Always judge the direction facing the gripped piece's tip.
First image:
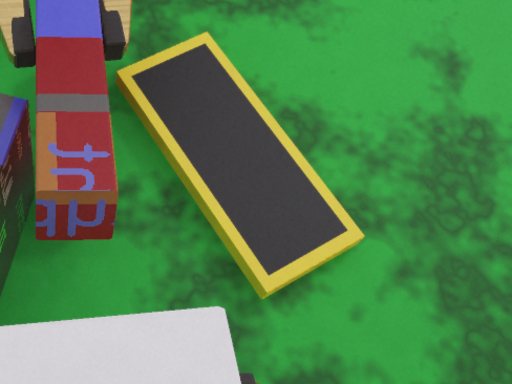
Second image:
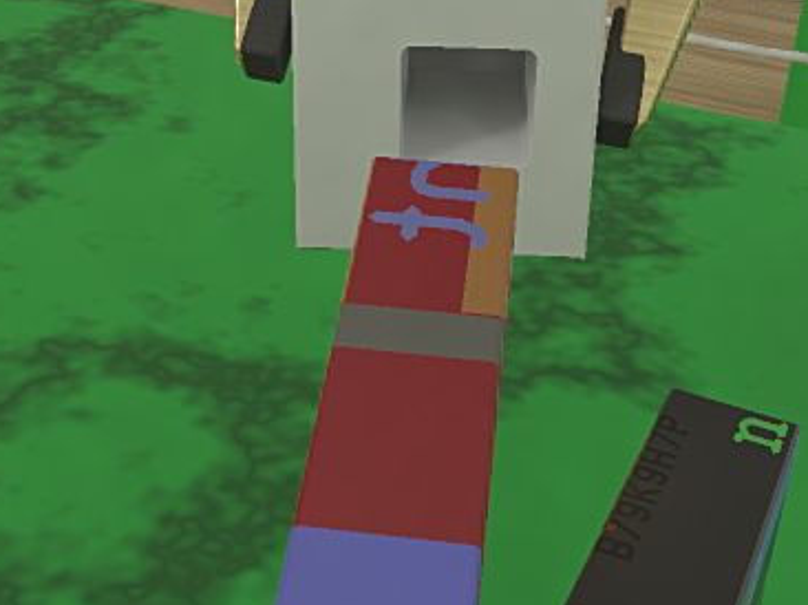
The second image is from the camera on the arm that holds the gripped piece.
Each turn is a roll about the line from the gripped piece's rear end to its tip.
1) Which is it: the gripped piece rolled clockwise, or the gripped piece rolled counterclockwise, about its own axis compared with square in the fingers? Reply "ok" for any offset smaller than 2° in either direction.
ok
